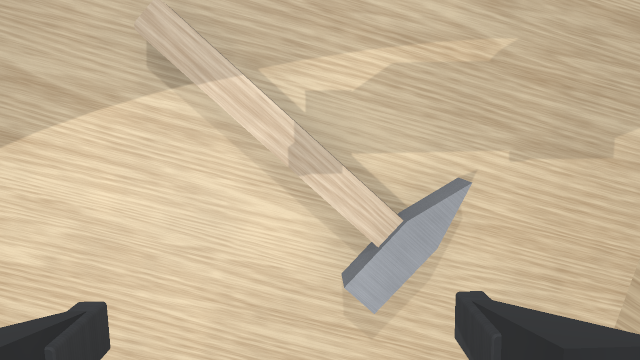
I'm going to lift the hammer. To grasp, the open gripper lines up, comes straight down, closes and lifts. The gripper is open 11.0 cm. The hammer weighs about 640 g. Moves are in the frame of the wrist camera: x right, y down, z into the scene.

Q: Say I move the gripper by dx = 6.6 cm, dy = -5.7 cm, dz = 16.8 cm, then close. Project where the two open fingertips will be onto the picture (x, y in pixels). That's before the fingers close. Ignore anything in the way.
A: [318, 163] and [475, 160]

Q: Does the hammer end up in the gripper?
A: No.
